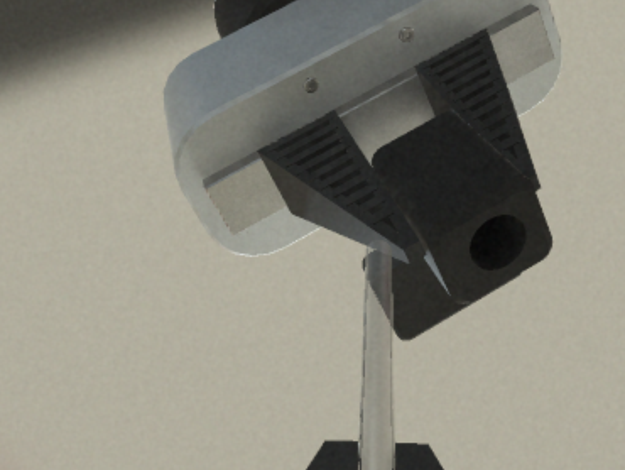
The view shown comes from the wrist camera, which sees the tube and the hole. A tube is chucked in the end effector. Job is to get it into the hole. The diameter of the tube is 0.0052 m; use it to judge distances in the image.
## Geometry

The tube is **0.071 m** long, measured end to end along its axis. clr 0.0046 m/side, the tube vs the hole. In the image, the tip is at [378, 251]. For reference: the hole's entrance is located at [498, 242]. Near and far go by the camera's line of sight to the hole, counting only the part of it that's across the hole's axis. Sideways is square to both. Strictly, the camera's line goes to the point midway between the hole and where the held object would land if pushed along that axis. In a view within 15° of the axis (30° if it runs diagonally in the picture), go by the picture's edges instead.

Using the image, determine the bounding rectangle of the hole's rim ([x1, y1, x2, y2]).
[469, 214, 526, 270]

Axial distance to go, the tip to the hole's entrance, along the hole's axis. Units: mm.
8 mm

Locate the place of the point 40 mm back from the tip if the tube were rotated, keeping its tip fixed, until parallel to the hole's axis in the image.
[467, 401]

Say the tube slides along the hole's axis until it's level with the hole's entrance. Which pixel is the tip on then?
[365, 228]

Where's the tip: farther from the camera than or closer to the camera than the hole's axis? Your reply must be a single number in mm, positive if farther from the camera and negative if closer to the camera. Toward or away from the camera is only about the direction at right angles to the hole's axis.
-26

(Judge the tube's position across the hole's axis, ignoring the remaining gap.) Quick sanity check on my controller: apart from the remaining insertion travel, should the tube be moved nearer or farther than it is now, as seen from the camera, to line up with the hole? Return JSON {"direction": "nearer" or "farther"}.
{"direction": "farther"}

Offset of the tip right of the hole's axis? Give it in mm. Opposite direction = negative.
-22

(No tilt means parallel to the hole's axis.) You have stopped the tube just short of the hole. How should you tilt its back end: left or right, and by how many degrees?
Right, 17°

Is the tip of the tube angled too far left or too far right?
Too far right
